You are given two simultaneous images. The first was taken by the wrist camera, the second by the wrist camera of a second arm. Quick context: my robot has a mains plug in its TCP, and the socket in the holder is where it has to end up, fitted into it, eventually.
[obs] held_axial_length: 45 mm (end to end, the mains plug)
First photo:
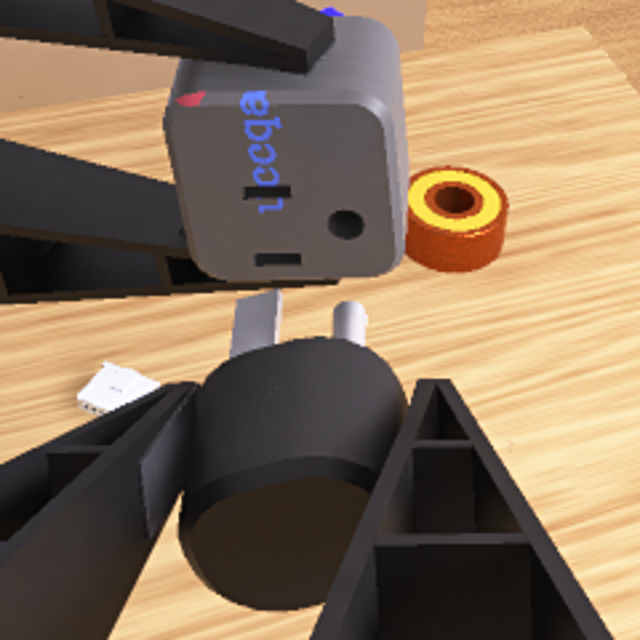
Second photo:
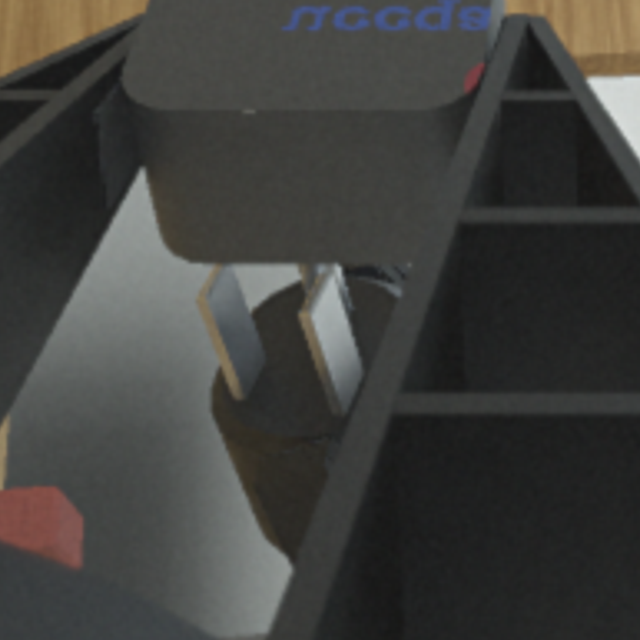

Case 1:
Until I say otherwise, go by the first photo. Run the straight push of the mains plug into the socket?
No. Tilt the mains plug's tail end 2.1 degrees to the left and 5.2 degrees away from the viewer, pivoting on its leading end. Roll it 13.5 degrees clockwise, as seen from its tail end. Move the mains plug 0.0023 m to the left and 0.0038 m toward the viewer. Then push it straight in.
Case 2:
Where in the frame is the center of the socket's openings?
[306, 225]
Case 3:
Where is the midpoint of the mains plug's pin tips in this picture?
[310, 322]
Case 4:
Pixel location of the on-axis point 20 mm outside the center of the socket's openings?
[294, 313]
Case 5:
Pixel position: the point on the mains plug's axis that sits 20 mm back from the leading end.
[304, 411]
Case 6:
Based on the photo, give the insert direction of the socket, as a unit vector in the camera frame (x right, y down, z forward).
[-0.06, -0.68, 0.73]
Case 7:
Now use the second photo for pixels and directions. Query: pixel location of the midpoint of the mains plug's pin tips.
[281, 250]
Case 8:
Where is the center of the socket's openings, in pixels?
[296, 148]
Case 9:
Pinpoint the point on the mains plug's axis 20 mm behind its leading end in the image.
[318, 359]
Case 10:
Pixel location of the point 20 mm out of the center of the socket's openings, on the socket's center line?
[319, 277]
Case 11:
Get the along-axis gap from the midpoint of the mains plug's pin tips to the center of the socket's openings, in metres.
0.0171
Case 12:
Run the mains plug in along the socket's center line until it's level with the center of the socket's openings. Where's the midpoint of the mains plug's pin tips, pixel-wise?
[259, 139]
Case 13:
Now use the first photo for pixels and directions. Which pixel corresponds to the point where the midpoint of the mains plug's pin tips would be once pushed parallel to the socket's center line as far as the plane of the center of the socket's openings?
[319, 247]
